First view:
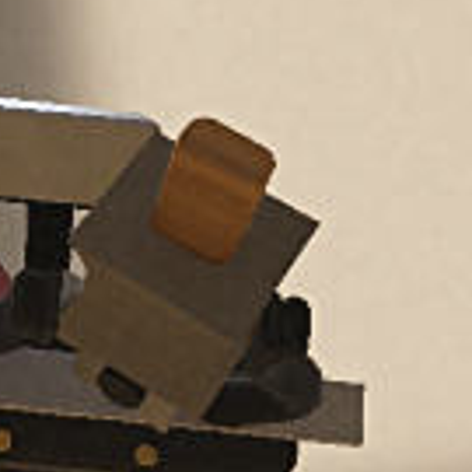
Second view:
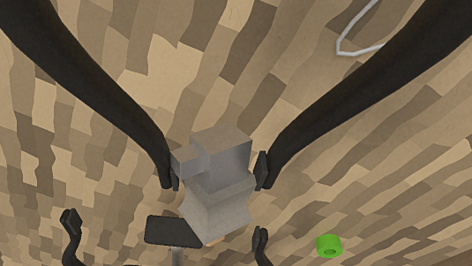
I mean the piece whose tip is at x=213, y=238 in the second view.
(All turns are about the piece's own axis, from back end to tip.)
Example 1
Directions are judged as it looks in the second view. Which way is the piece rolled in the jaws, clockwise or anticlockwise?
Anticlockwise
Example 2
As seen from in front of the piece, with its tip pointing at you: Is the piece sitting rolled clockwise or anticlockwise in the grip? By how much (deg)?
Clockwise, 31°
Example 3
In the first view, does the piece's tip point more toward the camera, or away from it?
Toward
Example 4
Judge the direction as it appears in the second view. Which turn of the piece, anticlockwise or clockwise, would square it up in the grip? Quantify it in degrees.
Clockwise, 31°
